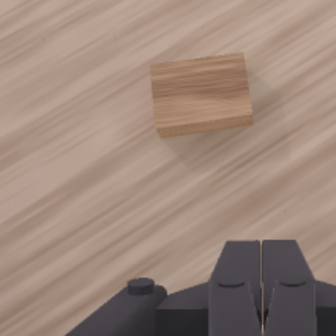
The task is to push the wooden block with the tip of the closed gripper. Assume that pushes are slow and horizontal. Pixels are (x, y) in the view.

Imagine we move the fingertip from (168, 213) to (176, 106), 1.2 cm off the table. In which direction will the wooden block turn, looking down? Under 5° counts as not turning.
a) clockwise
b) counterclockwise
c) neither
a
